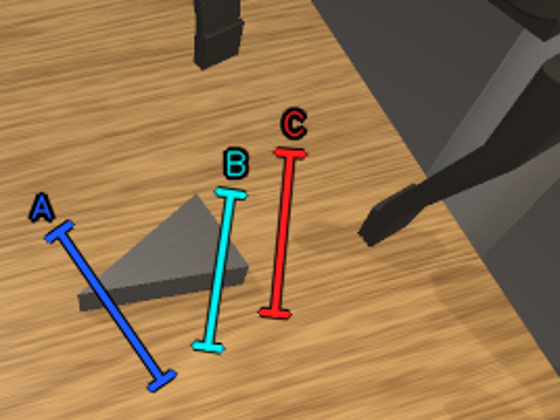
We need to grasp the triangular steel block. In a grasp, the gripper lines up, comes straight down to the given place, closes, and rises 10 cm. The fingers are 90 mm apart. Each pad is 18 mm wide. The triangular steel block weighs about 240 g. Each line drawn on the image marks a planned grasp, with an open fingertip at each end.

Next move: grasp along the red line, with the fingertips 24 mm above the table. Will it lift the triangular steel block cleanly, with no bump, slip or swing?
No
